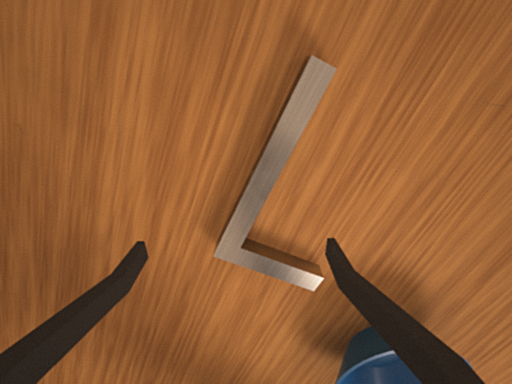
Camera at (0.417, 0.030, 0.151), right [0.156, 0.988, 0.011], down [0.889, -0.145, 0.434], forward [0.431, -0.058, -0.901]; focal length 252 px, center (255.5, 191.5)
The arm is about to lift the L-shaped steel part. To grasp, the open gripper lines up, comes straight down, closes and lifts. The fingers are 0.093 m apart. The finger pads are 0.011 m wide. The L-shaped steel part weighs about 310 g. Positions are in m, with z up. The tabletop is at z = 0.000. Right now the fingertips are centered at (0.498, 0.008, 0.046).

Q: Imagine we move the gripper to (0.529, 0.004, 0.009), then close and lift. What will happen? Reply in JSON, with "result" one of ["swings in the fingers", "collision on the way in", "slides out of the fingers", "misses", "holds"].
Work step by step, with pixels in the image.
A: Open fingertips: (176, 251) and (308, 249)
Their height above the table: 0.009 m
Way in: clear.
The fingers overlap it by 0.005 m from their tips.
Width at the pads: 0.042 m
Once gripped, the pads press on it about 20° from head-on.
Weight: about 310 g
Center of mass: (269, 207), 0.040 m horizontally from the middle of where it's gripped
The pads can hold that.
Answer: {"result": "holds"}
